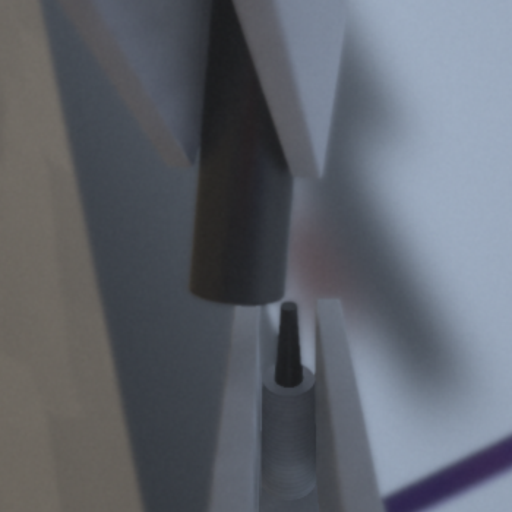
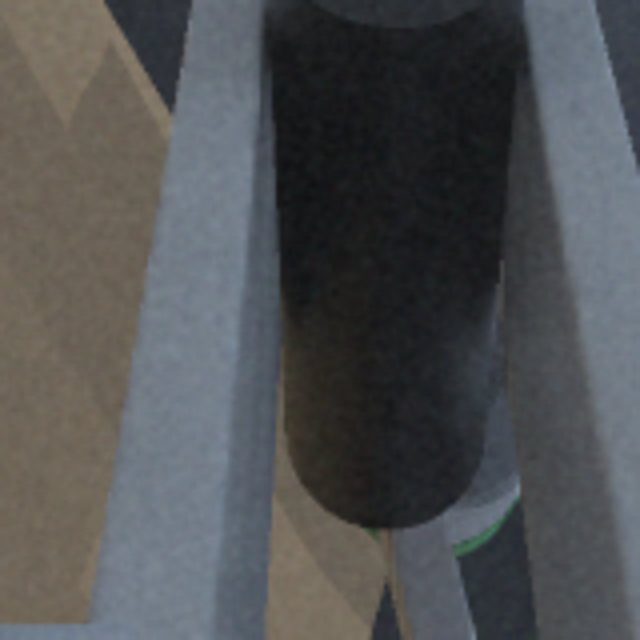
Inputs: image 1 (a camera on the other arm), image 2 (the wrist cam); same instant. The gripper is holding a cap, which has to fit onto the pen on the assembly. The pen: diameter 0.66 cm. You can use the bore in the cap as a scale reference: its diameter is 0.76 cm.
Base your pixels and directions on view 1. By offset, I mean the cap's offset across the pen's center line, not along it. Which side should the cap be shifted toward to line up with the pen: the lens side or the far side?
the far side
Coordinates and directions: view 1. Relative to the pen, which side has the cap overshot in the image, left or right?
Left
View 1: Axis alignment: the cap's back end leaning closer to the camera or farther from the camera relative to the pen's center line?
farther
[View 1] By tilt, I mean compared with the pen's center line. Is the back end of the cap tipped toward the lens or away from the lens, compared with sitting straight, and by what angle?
Away from the lens, 19°
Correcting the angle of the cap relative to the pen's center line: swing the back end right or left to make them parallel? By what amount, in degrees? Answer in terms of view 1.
left, 5°
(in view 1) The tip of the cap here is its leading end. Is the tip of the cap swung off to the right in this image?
No.
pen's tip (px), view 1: x=288, y=305
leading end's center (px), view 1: x=236, y=294
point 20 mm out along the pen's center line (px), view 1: x=289, y=132
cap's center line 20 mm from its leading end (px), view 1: x=253, y=96
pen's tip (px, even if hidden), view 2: x=460, y=314
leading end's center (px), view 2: x=385, y=428
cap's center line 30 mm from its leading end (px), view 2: x=393, y=65
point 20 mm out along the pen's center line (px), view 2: x=478, y=236
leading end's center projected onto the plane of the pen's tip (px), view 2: x=384, y=439
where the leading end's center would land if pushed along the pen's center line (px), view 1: x=237, y=331
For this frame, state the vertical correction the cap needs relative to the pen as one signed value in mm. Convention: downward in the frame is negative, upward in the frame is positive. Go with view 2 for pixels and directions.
+5.9 mm
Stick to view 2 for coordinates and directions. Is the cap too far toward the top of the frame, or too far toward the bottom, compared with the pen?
Too far toward the bottom
